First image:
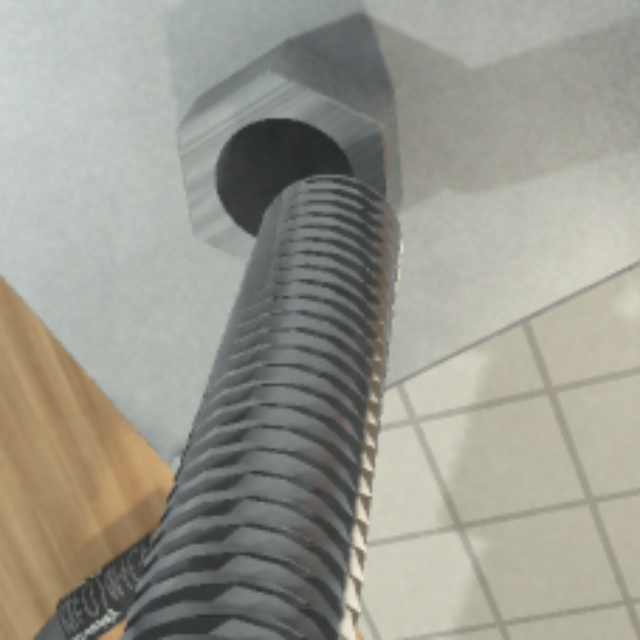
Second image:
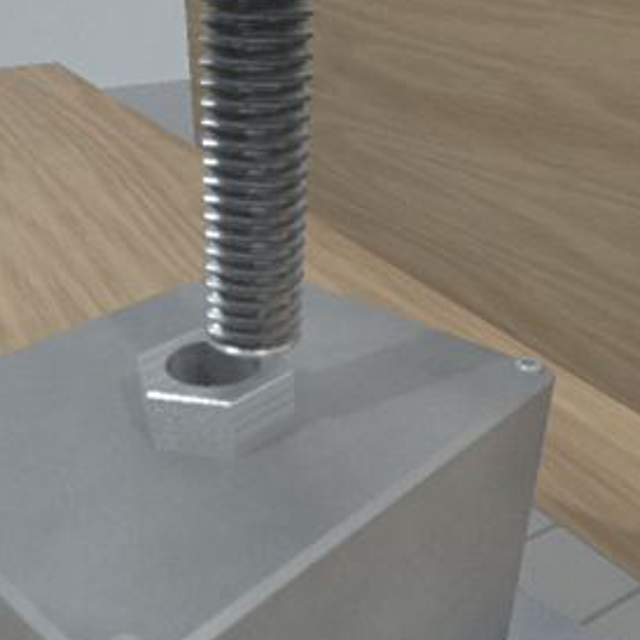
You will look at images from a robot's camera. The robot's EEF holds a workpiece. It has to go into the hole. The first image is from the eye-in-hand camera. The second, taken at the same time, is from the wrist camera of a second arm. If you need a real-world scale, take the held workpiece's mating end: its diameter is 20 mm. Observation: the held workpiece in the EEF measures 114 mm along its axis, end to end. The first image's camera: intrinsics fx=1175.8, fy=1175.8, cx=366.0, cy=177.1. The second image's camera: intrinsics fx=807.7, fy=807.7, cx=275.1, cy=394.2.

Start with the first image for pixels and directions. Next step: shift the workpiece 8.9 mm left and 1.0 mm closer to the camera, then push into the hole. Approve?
No. Tilt the workpiece's back end 3 degrees left, pivoting on its leading end. Then make that move, and push it straight in.
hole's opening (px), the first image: [284, 183]
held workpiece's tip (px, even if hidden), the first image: [332, 234]
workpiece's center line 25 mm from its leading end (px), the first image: [309, 334]
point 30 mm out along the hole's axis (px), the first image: [237, 291]
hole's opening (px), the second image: [213, 362]
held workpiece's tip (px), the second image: [252, 337]
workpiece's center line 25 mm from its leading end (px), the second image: [254, 218]
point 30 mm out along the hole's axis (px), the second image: [203, 225]
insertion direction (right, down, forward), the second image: [0.02, 0.85, 0.52]
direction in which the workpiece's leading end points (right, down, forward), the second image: [-0.03, 0.86, 0.52]
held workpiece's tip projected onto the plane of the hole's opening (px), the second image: [253, 367]
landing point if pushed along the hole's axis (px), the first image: [340, 211]
